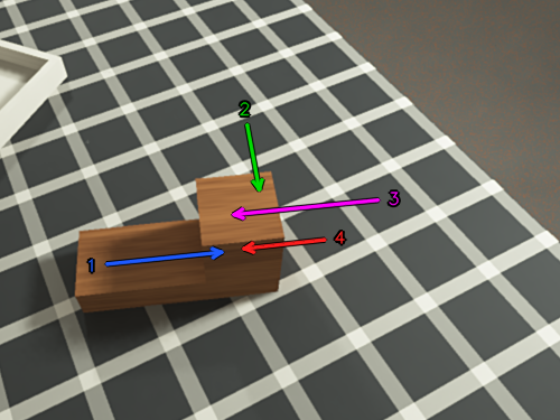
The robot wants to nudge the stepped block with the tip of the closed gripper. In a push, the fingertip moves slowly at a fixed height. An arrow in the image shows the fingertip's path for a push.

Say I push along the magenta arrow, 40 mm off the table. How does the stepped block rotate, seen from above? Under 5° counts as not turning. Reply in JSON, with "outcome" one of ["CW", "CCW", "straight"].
{"outcome": "straight"}
